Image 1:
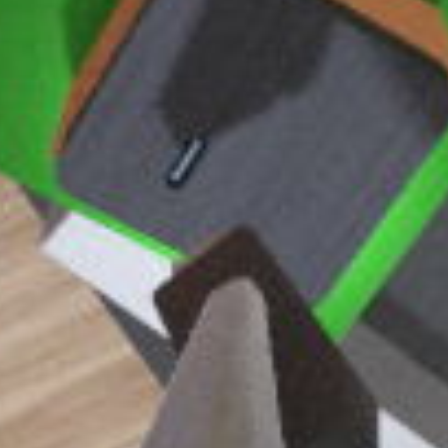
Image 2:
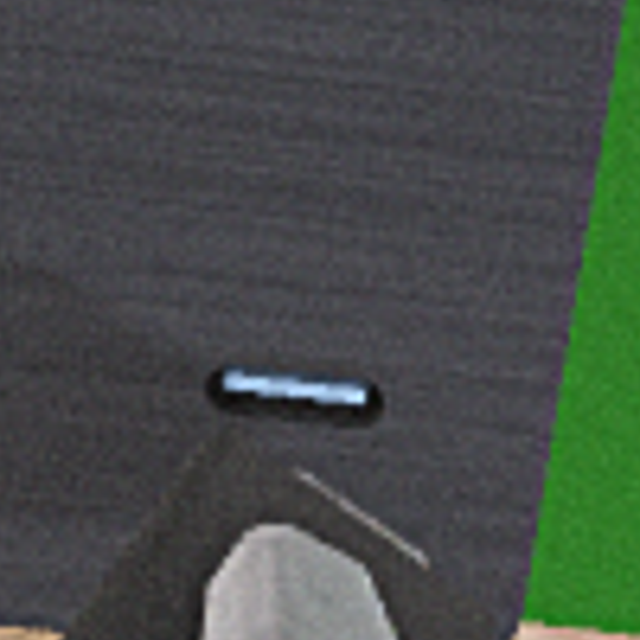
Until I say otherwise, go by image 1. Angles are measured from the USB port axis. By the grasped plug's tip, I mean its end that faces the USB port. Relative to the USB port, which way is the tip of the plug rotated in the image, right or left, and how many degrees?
Left, 15 degrees

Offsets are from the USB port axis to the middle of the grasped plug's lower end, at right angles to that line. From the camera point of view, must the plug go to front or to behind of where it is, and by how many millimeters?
To front, 3.8 mm

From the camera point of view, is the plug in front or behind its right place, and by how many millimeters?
Behind, 3.8 mm

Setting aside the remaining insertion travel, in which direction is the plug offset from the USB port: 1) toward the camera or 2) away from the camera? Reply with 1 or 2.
2

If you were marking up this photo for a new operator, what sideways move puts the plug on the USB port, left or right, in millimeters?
Left, 2.5 mm

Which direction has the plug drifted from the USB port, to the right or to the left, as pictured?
It has drifted to the right.

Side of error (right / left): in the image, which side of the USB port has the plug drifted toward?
Right

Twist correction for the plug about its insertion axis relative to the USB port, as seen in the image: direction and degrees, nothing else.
counterclockwise 26°

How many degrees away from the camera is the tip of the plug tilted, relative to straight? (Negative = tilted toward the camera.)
5°
